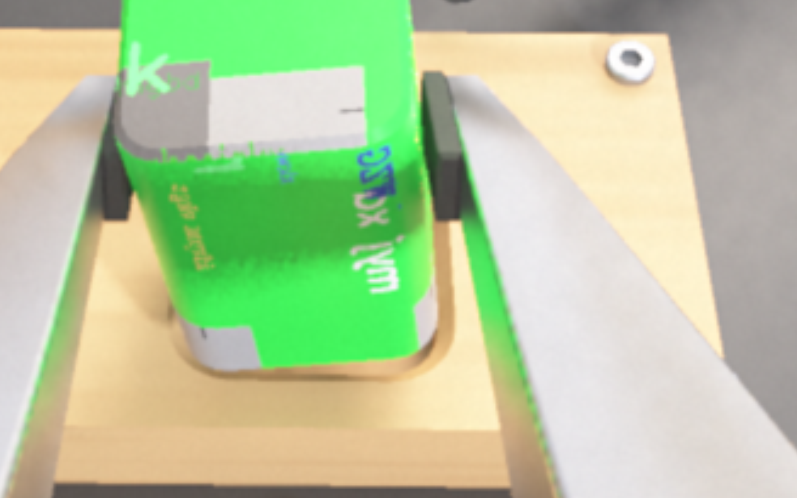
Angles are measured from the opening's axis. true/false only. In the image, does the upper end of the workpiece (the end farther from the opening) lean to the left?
true

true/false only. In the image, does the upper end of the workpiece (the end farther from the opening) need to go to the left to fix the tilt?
false

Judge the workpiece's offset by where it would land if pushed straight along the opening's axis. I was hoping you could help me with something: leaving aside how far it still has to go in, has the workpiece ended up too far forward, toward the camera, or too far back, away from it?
forward

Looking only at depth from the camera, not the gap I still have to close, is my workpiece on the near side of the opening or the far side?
It's on the near side.

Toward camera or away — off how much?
4.7 mm toward the camera.
